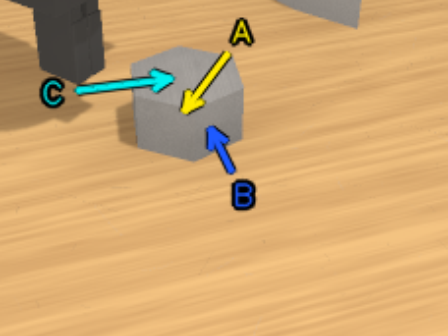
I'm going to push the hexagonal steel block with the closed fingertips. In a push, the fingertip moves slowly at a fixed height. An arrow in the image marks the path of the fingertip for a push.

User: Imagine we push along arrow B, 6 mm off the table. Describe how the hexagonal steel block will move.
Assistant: It slides, and turns counterclockwise by about 15° (seen from above).
